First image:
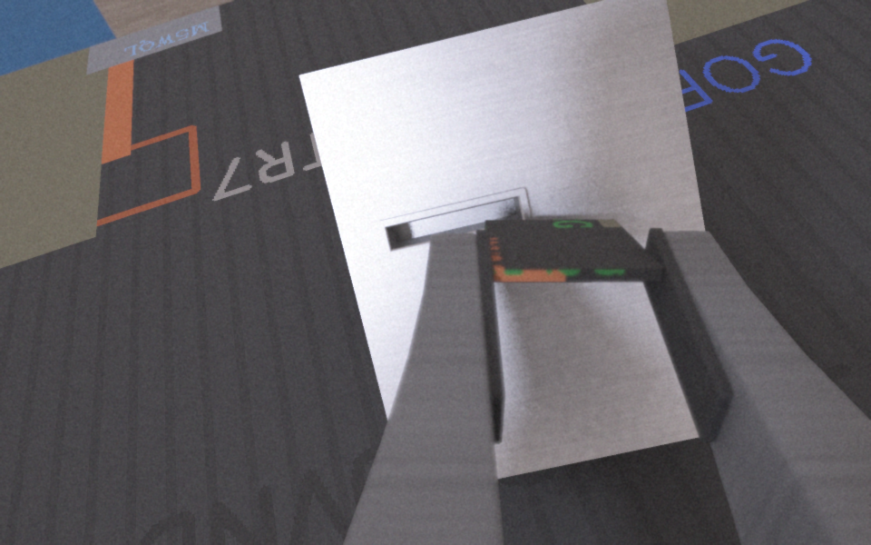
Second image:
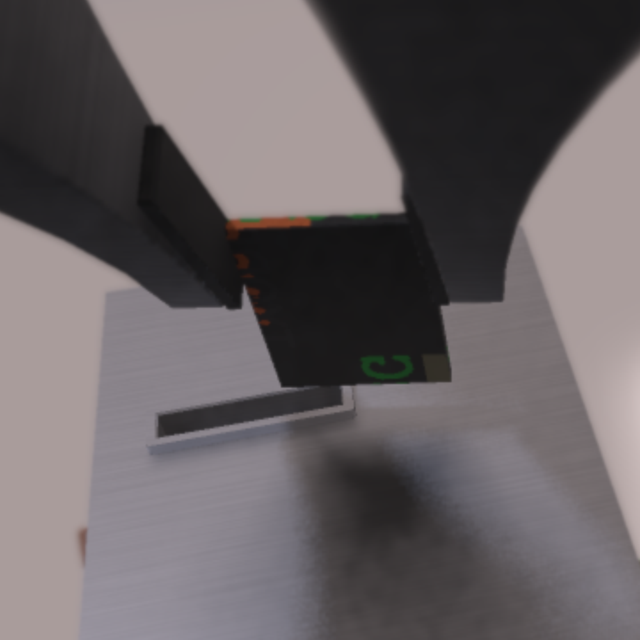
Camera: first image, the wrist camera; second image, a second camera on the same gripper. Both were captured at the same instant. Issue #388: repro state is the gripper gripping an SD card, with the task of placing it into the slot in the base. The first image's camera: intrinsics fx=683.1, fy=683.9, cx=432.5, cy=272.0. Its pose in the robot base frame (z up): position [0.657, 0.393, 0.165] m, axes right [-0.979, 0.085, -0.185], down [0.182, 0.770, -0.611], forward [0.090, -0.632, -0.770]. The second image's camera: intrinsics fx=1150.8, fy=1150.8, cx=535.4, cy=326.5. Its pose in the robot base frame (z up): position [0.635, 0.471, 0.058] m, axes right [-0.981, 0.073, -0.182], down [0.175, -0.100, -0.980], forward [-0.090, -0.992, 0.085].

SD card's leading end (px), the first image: [549, 224]
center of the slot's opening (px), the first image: [454, 223]
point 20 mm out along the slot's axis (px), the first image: [455, 235]
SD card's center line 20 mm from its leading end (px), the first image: [564, 253]
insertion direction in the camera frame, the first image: [0.02, -0.17, 0.99]
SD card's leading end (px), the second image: [366, 379]
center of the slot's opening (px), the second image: [250, 408]
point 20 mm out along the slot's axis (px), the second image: [220, 306]
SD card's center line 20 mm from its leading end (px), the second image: [342, 286]
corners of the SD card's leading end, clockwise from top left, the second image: [283, 376], [451, 371], [451, 383], [281, 388]
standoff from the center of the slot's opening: 0.0053 m
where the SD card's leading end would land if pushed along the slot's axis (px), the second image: [371, 405]
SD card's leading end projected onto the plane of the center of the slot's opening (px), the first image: [545, 222]

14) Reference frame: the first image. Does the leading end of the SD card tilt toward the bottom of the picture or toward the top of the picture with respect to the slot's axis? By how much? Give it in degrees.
7 degrees up

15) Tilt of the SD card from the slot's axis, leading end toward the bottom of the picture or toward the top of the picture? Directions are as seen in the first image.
up

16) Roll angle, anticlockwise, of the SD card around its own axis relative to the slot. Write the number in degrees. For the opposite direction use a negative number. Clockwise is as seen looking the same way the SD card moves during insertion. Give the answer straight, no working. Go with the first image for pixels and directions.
-12

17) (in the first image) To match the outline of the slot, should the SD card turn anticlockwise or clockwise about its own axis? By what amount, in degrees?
12 degrees anticlockwise

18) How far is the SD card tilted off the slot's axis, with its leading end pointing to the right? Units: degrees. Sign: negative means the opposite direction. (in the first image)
1

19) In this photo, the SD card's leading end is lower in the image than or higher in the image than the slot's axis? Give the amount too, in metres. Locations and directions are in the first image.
0.0004 m higher
